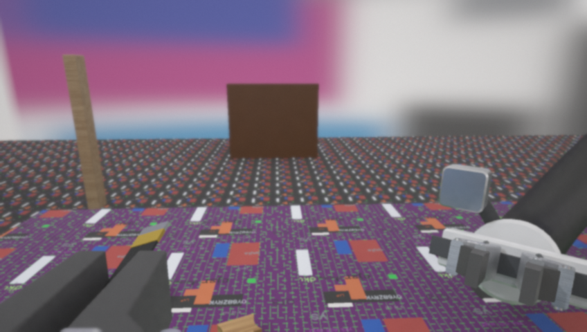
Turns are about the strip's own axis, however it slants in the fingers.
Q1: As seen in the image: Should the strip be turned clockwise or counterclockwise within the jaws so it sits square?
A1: clockwise

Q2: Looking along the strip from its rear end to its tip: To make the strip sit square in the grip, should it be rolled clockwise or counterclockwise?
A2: clockwise

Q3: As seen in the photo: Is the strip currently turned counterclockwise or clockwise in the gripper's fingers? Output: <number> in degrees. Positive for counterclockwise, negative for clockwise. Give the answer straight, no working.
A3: 19

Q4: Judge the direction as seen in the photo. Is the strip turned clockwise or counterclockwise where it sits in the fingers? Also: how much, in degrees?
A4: counterclockwise, 19°
